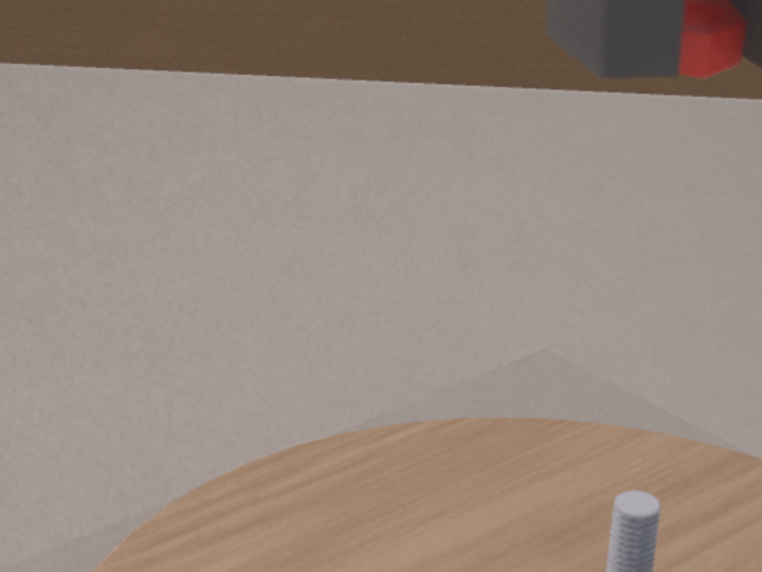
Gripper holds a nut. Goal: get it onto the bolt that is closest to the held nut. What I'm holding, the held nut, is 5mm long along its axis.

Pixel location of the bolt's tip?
(637, 502)

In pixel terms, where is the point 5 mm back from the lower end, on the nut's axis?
(694, 14)

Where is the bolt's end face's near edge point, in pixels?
(636, 514)

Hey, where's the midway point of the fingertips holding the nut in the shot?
(691, 52)

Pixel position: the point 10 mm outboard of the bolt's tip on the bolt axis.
(645, 433)

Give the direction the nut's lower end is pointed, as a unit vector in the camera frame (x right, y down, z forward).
[-0.01, 0.83, 0.56]

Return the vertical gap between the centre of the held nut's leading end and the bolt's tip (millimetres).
60 mm

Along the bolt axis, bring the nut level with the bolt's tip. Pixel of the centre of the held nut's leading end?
(633, 520)

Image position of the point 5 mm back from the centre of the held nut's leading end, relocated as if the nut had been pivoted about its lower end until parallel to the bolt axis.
(693, 12)

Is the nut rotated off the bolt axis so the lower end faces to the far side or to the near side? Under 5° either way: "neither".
far side

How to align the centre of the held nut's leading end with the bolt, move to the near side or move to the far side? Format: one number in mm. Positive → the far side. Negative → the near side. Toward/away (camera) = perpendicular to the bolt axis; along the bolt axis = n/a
4
